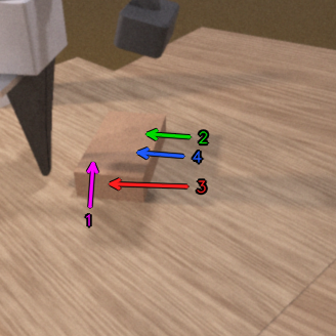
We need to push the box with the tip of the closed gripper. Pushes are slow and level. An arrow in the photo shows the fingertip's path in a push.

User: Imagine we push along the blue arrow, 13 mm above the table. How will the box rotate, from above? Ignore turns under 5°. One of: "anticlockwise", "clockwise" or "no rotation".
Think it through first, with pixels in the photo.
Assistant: The push goes from (182, 156) to (139, 152).
In the photo, it goes mostly left.
The center of mass is at (124, 152).
The push's line passes through the center of mass.
Pushing left, through the center of mass, slides it with almost no turn.
Answer: no rotation
